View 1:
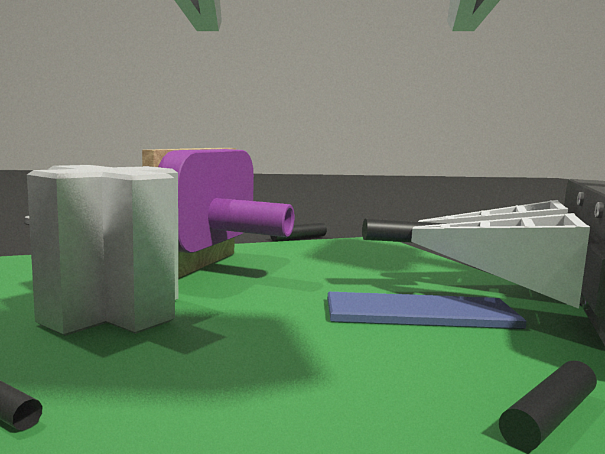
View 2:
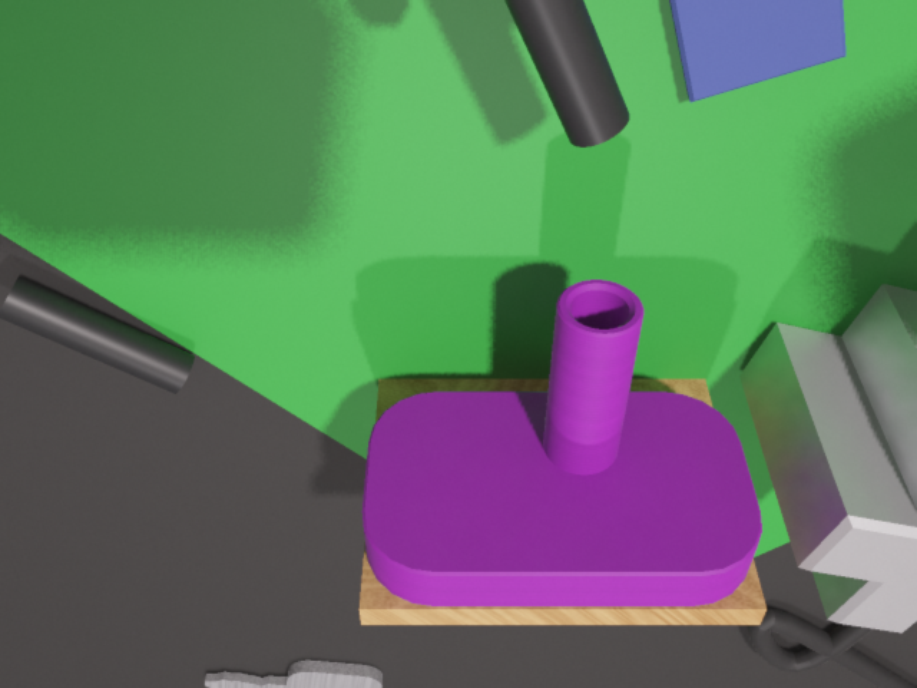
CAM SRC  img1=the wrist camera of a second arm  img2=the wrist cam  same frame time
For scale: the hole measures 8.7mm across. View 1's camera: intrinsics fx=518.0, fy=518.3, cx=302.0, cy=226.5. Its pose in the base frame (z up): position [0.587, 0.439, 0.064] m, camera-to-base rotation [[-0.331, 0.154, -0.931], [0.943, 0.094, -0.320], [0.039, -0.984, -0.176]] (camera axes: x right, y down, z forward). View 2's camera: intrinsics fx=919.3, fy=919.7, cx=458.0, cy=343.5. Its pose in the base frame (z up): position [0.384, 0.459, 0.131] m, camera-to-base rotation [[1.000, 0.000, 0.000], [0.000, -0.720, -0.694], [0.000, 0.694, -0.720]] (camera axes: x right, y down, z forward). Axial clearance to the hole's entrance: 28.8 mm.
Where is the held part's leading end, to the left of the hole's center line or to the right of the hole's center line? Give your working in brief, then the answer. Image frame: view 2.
Tip at (599, 126), hole at (600, 305)
Gap along the axis ≈ 28.8 mm
Pushed straight in, it lands at (578, 301)
Its miss has a component of 22.8 px to the left
Scale that way ≈ 6.95 px/mm
Offset = 22.8 / 6.95 = 3.3 mm
Answer: left
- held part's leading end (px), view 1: (364, 229)
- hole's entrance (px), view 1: (289, 220)
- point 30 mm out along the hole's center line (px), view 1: (366, 228)
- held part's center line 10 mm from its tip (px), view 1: (390, 230)
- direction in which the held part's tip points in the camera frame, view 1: [-0.99, -0.06, -0.13]
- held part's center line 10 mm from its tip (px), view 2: (569, 57)
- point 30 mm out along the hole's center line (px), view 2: (626, 122)
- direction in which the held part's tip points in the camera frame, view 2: [0.44, 0.67, 0.59]
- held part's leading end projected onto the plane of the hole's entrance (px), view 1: (291, 222)
